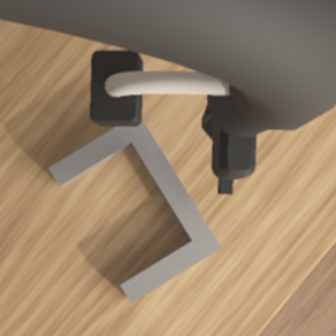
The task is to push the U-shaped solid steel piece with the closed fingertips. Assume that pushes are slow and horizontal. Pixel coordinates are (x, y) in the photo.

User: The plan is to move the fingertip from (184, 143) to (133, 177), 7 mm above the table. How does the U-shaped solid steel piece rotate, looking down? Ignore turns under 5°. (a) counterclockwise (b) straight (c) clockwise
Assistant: a
